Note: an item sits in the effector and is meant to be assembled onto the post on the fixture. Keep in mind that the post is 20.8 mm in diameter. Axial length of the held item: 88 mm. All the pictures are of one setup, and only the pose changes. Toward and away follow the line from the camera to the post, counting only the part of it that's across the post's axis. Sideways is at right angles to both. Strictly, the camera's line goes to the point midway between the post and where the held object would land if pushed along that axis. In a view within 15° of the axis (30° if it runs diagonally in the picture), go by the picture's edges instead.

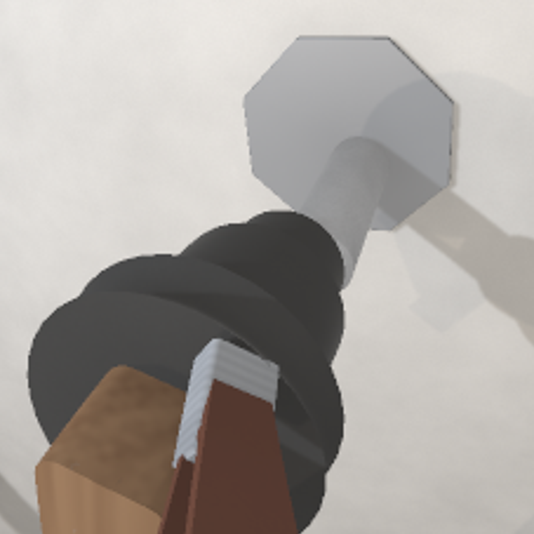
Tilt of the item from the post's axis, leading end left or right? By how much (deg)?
Right, 4.6 degrees

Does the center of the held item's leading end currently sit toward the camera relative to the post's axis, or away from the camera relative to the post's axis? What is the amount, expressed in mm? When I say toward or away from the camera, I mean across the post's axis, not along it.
Toward, 2.3 mm

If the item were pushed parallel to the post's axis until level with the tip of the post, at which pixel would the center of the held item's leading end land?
(293, 251)

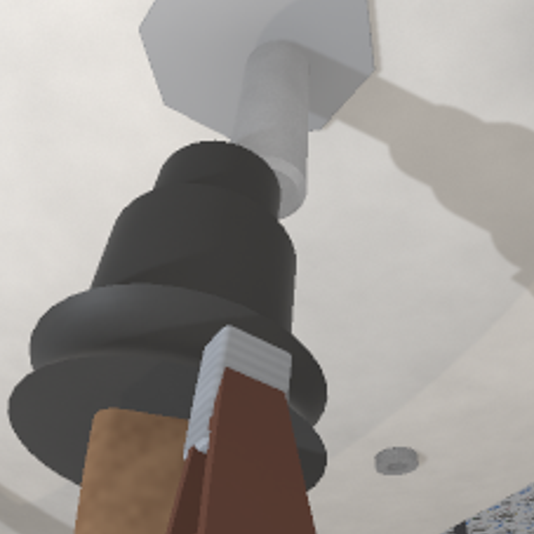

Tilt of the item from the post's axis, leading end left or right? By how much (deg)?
Right, 2.9 degrees

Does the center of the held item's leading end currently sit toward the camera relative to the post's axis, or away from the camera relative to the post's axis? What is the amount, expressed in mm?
Toward, 1.4 mm

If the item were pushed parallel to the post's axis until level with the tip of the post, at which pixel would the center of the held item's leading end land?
(219, 186)

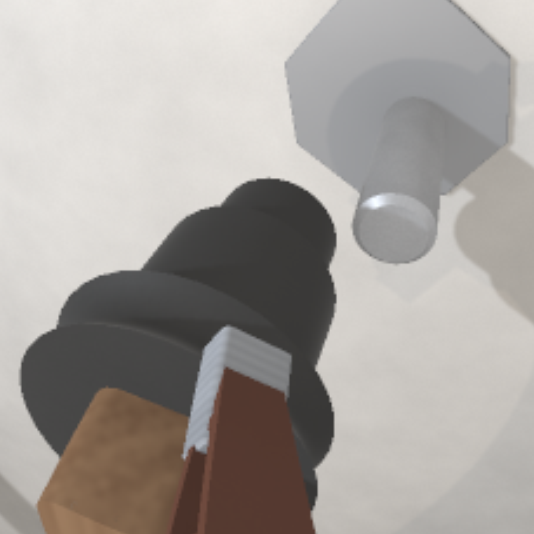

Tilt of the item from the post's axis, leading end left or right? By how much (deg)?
Right, 3.4 degrees

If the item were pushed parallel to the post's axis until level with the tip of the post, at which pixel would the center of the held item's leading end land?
(280, 224)

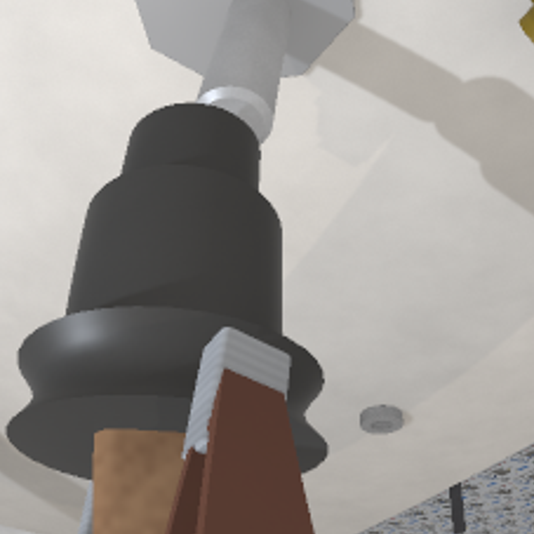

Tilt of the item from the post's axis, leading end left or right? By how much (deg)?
Left, 4.8 degrees

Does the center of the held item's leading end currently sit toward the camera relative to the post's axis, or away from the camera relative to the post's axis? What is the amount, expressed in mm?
Toward, 4.6 mm

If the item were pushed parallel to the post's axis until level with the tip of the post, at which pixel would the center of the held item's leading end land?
(208, 104)

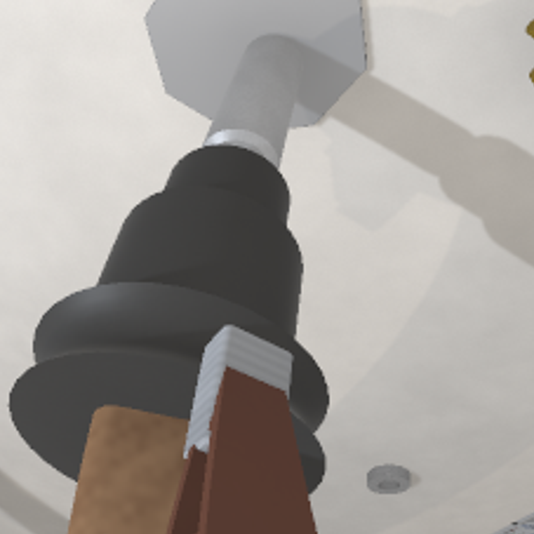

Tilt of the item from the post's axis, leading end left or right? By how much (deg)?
0.0 degrees

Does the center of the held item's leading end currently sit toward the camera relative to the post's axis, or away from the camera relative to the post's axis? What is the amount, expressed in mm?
0.0 mm

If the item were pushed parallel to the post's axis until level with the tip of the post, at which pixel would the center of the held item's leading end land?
(237, 168)

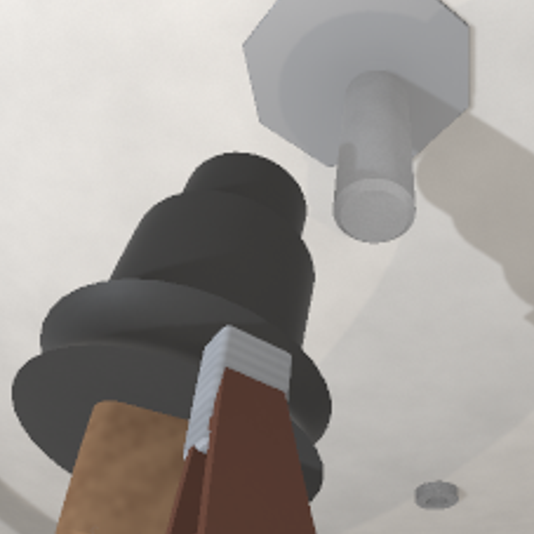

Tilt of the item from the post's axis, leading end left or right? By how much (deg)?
Right, 3.5 degrees

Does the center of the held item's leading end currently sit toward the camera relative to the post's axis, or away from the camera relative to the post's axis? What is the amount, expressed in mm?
Toward, 2.4 mm

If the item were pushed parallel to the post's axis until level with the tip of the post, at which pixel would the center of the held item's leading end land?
(248, 192)

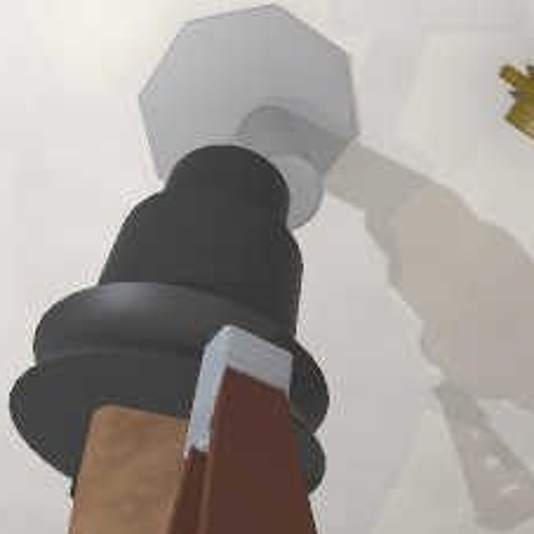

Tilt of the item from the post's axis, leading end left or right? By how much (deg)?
Right, 13.2 degrees

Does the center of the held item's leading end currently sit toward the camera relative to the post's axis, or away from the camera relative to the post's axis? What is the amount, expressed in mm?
Toward, 4.4 mm

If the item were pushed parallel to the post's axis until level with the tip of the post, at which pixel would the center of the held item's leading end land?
(228, 188)

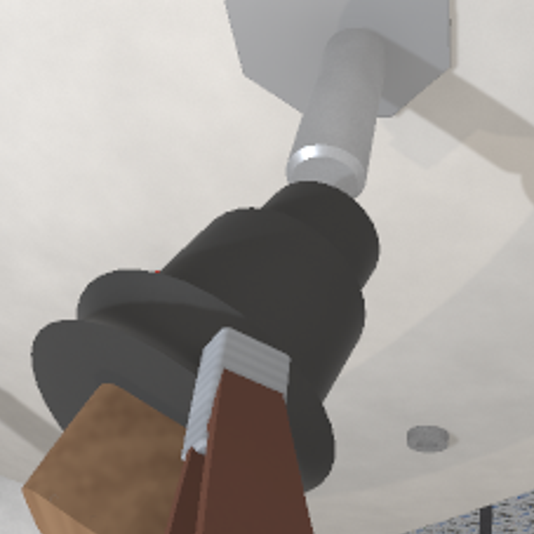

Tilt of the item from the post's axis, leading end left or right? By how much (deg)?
Right, 17.7 degrees

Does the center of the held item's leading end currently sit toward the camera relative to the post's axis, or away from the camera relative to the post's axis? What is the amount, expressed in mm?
Away, 1.1 mm

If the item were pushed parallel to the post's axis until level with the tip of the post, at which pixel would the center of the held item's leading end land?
(331, 186)
